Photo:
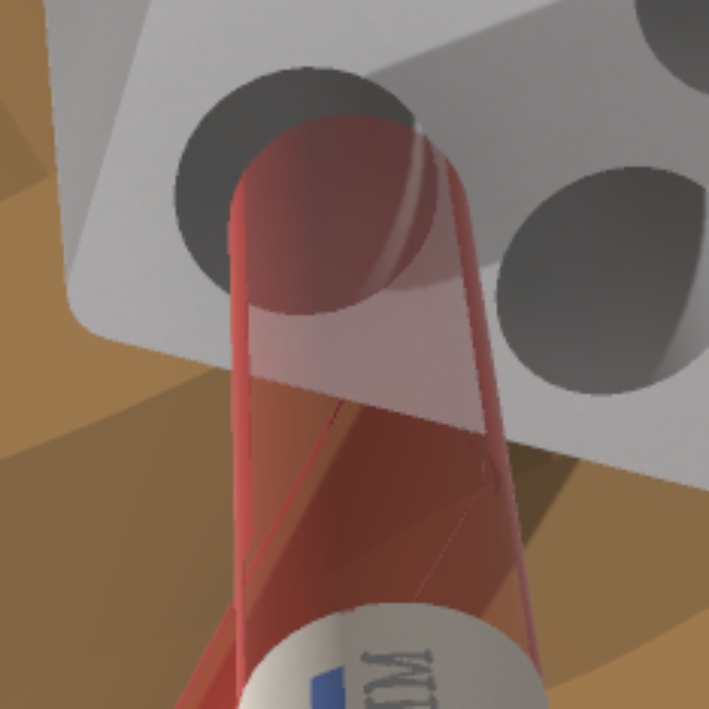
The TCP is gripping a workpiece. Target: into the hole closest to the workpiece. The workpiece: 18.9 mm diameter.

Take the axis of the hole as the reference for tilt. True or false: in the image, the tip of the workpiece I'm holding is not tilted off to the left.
True
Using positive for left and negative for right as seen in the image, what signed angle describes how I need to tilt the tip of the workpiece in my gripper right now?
5°
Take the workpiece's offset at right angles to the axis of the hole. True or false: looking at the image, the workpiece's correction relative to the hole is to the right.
False
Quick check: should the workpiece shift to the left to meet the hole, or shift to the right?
It should shift to the left.
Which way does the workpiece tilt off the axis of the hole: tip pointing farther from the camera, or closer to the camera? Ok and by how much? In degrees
Closer, 1°
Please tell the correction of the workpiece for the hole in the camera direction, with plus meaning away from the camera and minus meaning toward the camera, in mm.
-2 mm
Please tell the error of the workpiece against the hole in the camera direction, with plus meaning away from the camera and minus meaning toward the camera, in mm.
+2 mm
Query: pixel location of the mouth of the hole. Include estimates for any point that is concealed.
[307, 196]
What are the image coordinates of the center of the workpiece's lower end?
[349, 221]
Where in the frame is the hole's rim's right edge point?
[435, 163]
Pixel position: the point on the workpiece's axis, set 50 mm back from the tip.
[384, 628]
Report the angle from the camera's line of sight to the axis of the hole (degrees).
28°
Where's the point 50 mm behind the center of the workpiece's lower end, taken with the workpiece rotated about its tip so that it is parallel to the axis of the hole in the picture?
[448, 605]
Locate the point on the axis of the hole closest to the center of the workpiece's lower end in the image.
[311, 212]
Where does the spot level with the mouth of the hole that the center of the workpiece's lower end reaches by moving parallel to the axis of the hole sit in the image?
[345, 204]
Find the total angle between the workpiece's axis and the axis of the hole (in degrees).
5°
